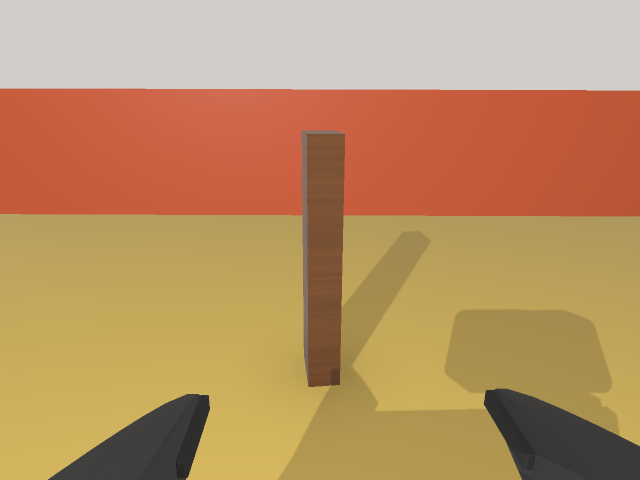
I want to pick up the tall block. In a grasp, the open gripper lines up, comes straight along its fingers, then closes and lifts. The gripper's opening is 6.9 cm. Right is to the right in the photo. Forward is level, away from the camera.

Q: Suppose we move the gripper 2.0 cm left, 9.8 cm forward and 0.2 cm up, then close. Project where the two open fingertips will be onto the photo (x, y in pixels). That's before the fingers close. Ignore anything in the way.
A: (219, 256) and (364, 255)

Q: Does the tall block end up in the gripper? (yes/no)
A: yes

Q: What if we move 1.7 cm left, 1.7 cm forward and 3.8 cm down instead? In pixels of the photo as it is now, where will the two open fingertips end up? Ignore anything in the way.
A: (179, 466) and (397, 461)

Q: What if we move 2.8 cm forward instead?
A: (232, 340) and (450, 337)
